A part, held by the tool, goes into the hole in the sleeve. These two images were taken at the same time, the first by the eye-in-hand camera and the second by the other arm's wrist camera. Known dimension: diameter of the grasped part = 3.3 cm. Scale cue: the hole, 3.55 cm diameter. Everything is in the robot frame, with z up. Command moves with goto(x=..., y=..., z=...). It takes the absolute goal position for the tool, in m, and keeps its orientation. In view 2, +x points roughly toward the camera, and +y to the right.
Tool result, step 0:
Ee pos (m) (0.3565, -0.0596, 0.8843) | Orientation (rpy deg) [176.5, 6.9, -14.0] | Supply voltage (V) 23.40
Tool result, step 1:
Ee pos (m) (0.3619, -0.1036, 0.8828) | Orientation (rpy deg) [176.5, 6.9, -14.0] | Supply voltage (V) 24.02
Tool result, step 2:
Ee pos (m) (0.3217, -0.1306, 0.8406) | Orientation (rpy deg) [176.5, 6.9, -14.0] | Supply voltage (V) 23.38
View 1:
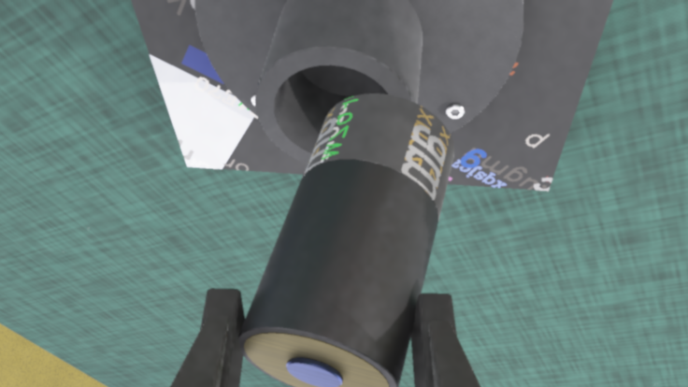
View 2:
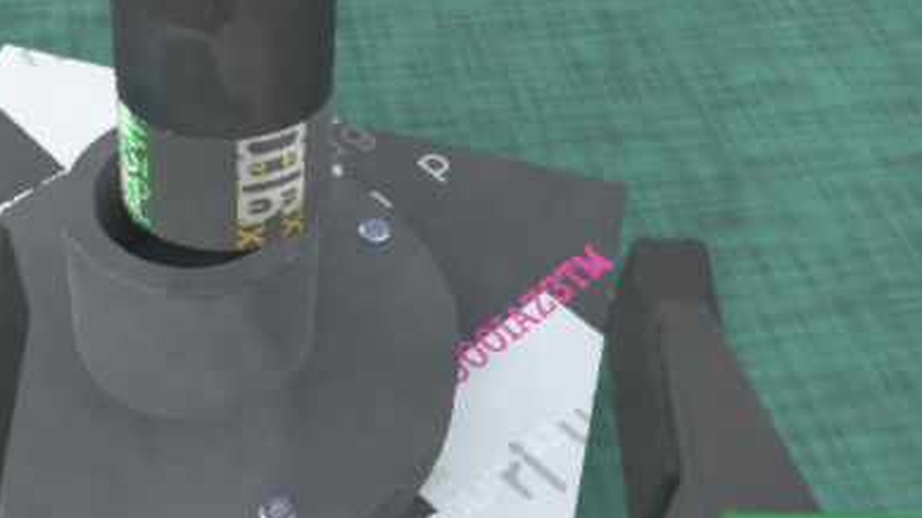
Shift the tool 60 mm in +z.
goto(x=0.3217, y=-0.1306, z=0.9006)
